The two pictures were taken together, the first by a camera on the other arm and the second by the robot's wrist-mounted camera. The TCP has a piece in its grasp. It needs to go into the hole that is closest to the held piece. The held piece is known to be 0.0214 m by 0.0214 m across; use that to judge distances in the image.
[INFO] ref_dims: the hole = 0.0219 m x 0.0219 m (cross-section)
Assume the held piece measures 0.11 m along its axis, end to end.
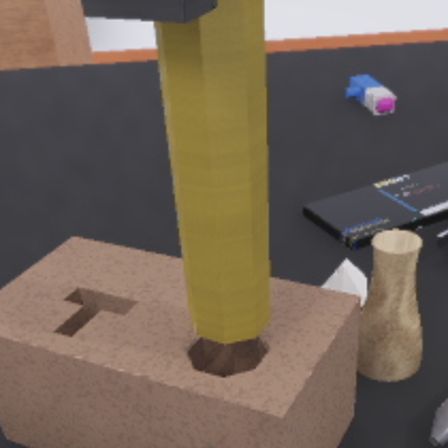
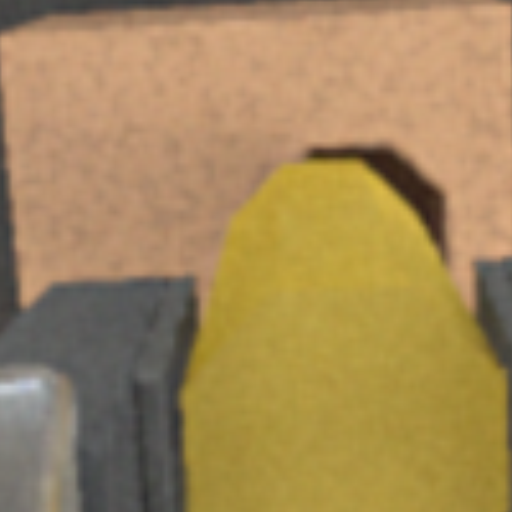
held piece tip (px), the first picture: [229, 318]
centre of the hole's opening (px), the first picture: [227, 349]
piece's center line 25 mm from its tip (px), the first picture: [224, 240]
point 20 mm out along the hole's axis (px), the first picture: [220, 290]
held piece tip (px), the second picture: [323, 254]
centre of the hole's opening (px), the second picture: [355, 239]
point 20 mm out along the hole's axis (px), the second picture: [358, 265]
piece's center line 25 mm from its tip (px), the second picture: [327, 282]
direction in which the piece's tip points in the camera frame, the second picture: [0.01, -0.24, 0.97]
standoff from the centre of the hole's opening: 8 mm
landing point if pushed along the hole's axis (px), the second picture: [323, 244]
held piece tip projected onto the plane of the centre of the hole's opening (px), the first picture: [232, 341]

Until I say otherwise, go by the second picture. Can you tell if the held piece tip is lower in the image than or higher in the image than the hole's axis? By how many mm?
1 mm lower

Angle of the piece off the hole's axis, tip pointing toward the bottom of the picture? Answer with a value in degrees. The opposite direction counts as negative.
2.0

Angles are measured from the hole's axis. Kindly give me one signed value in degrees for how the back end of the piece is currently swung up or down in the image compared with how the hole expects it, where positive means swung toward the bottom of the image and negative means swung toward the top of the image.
-2.0°

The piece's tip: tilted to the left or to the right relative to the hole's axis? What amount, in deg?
0.6° left

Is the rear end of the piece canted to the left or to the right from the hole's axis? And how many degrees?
0.6° right

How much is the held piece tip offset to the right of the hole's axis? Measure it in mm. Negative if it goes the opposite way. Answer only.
-4

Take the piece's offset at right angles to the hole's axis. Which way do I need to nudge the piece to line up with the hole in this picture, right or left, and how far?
Right, 4 mm
